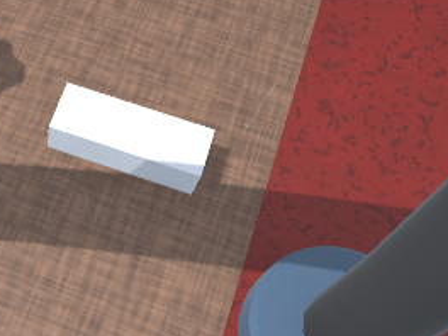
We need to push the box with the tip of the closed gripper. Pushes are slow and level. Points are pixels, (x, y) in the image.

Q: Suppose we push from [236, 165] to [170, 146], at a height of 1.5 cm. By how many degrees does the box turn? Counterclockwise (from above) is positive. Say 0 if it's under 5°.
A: 0
